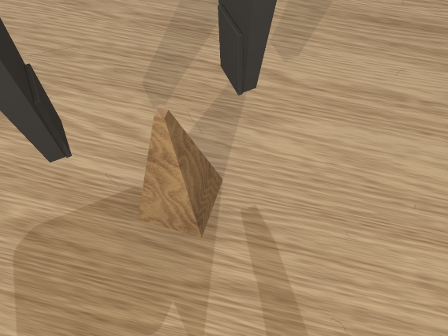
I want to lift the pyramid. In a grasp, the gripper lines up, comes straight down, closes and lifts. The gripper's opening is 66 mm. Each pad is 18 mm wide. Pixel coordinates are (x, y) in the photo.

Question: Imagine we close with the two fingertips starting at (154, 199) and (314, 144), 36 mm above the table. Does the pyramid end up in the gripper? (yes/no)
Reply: no
